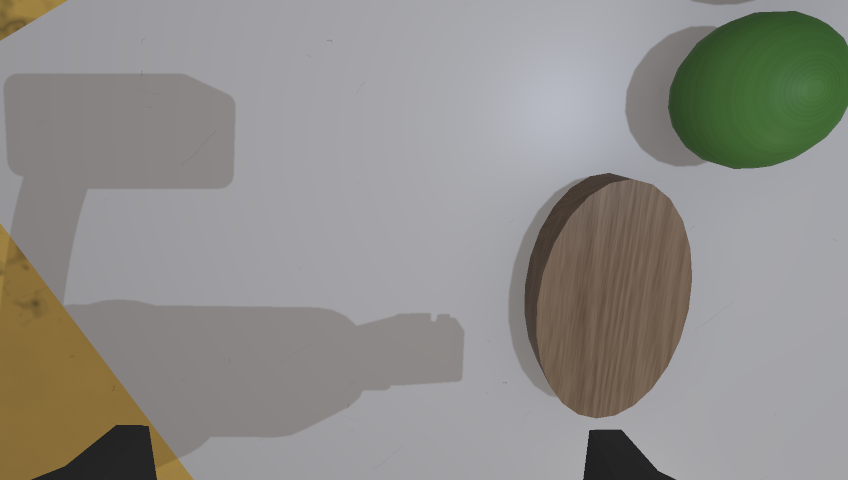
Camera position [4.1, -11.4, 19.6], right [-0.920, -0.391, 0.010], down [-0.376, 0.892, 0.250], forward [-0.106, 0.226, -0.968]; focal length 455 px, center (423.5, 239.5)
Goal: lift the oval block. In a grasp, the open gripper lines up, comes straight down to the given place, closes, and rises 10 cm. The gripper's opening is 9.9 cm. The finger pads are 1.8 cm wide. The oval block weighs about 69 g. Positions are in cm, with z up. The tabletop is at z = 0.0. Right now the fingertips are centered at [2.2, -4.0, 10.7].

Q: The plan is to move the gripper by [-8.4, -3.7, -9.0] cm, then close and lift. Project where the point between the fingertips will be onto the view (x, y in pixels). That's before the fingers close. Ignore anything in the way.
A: [610, 302]

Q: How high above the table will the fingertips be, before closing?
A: 1.7 cm

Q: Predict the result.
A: It's held firmly, and lifts cleanly.
